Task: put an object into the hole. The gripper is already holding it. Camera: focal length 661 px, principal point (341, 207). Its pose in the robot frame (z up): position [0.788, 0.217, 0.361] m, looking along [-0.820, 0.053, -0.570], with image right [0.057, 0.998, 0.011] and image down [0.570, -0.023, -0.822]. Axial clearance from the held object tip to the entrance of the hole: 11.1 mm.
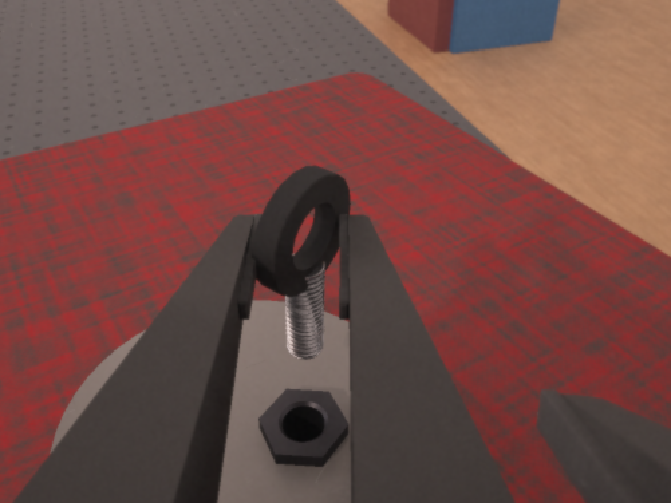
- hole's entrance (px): (303, 421)
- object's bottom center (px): (305, 345)
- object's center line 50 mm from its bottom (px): (303, 192)
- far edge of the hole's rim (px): (303, 403)
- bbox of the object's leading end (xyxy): [287, 332, 323, 360]
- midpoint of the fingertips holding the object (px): (301, 221)
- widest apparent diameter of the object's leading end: 36 px
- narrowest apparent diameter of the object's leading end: 28 px
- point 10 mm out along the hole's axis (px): (302, 395)
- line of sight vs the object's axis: 40.9 degrees
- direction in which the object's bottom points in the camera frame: [-0.03, 0.80, 0.60]
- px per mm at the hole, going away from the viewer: 3.3
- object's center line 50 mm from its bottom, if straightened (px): (300, 187)
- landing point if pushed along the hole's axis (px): (306, 374)

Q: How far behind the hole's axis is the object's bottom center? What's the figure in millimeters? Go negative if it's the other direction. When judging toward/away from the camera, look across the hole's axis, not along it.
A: 15.3

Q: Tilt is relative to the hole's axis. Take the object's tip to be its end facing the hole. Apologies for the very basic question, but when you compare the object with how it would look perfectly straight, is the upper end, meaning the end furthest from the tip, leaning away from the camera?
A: No

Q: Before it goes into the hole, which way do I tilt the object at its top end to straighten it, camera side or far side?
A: Far side

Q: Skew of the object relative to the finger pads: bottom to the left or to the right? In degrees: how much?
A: left, 1.5 degrees

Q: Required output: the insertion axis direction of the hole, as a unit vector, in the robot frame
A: [0.00, 0.00, -1.00]

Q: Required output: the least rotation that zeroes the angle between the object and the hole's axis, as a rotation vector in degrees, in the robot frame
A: [1, -3, 0]
